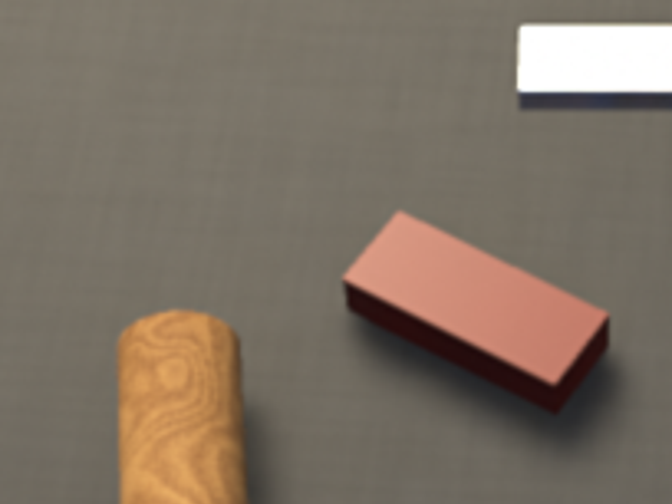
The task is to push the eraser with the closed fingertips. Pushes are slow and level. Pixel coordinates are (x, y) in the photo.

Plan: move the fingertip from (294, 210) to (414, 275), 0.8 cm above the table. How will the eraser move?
It slides along with almost no turn.
